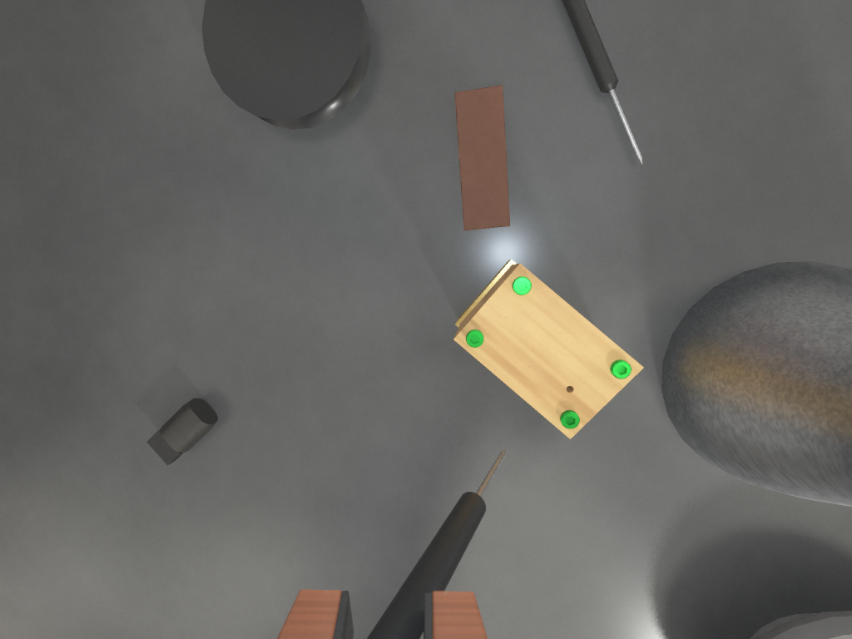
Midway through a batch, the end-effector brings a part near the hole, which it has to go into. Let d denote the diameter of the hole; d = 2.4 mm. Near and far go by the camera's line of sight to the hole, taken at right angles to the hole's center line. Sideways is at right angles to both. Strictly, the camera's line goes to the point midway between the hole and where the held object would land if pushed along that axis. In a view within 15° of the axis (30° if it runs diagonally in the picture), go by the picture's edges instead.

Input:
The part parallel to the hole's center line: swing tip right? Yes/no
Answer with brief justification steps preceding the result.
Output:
Tip at (505, 449)
50 mm back along its center line: (457, 531)
If it were straight, that would be at (517, 545)
The difference has a component of 53.6 px left
At about 3.95 px/mm, that's 53.6 / 3.95 = 13.6 mm
Its back end leans asin(13.6 / 50) = 16° that way, so its tip points right
Answer: no
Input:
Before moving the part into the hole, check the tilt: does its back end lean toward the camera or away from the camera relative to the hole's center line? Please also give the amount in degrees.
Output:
toward, 7°
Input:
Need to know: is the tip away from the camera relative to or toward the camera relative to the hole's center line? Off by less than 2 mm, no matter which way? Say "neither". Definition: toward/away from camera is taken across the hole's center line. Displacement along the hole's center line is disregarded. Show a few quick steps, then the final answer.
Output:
Tip at (505, 449), hole at (569, 389)
Gap along the axis ≈ 0.2 mm
Pushed straight in, it lands at (505, 449)
Its miss has a component of 40.0 px away from the camera
Scale that way ≈ 2.68 px/mm
Offset = 40.0 / 2.68 = 14.9 mm
Answer: away
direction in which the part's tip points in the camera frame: [0.43, -0.11, 0.90]
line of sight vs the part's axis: 28°
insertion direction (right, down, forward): [0.15, -0.13, 0.98]
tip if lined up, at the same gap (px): (570, 389)
